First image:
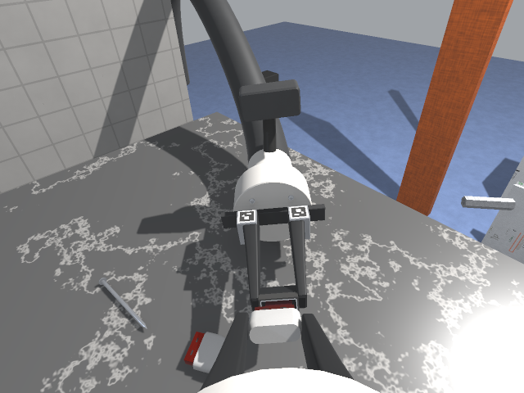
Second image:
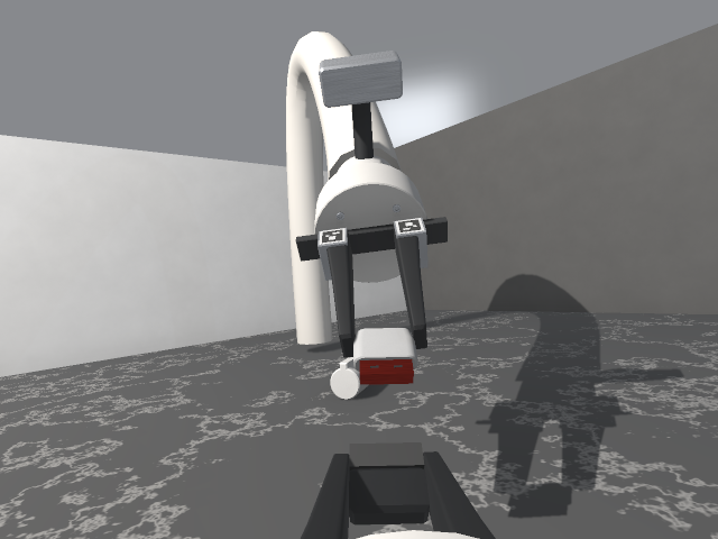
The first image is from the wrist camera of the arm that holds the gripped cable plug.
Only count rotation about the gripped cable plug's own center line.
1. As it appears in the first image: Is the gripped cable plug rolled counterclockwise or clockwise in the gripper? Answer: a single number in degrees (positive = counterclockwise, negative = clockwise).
6
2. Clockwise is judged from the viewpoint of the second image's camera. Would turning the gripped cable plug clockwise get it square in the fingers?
no
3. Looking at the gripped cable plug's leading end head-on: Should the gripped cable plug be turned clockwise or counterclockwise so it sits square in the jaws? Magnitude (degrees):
6 deg counterclockwise
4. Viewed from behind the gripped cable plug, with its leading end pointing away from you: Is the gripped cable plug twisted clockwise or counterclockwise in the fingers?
counterclockwise
